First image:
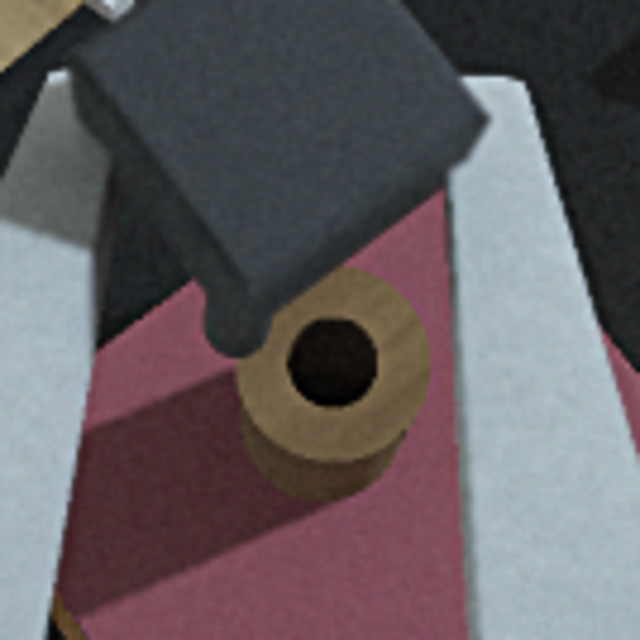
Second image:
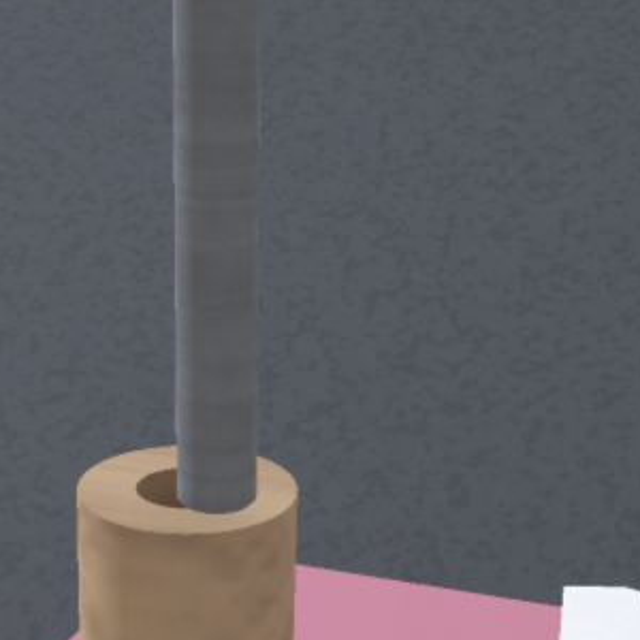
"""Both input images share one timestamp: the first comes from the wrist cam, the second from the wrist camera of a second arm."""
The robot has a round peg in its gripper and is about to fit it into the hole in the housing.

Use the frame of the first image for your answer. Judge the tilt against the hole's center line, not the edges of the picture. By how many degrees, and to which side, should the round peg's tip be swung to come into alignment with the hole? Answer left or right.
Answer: 2 degrees, right
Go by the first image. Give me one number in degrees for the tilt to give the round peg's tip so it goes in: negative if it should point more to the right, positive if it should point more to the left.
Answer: -2°
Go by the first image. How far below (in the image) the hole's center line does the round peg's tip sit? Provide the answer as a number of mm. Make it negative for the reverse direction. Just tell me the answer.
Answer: -2.3
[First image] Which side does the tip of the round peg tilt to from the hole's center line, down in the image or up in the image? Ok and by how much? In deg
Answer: up, 1°
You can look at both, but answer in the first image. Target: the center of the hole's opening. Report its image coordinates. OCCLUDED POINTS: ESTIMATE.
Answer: (332, 362)
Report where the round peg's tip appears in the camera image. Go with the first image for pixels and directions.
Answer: (236, 325)
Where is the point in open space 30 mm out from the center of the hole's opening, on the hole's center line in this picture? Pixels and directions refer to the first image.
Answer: (346, 288)
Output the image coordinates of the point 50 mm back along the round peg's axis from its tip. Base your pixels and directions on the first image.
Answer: (262, 180)
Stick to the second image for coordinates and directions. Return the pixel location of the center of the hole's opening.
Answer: (187, 487)
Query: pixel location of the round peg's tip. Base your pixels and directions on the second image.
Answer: (216, 501)
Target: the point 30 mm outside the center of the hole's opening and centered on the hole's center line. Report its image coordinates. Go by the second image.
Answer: (188, 29)
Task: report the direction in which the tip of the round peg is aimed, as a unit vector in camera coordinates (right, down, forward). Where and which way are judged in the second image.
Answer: [0.00, 0.94, 0.35]
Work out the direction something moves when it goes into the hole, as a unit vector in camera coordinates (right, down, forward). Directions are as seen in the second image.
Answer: [-0.01, 0.92, 0.38]
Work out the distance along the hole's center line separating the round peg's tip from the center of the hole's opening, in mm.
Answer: 2.2 mm
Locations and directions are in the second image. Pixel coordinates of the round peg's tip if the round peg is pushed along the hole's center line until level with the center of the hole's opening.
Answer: (216, 534)
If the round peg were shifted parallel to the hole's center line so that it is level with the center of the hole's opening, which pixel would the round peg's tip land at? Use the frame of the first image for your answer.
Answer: (237, 330)
